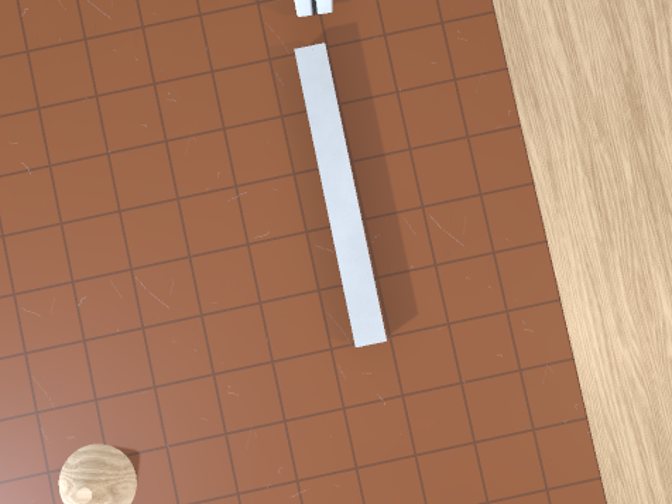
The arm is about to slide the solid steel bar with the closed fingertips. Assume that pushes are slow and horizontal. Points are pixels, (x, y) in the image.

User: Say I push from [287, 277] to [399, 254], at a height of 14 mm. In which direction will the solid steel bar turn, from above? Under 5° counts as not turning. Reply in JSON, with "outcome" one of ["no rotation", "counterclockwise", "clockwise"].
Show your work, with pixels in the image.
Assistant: In the image, it goes mostly right.
The center of mass is at [340, 195].
The push's line passes below the center of mass.
Pushing right, below the center of mass, turns it counterclockwise.
Answer: {"outcome": "counterclockwise"}
